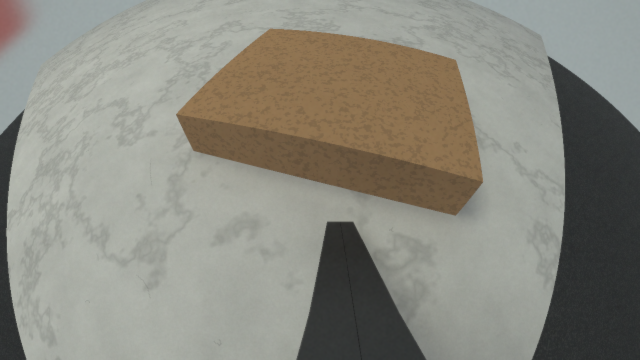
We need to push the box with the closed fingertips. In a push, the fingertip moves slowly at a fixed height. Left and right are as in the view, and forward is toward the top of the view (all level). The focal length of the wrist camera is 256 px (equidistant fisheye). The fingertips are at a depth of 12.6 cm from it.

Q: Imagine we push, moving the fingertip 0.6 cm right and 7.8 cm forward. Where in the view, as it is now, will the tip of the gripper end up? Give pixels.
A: (343, 123)

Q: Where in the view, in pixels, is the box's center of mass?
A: (341, 91)

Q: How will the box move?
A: It slides along with almost no turn.

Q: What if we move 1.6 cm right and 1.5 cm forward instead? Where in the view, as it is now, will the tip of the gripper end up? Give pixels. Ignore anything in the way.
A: (367, 201)

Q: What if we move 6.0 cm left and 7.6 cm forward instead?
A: (248, 126)
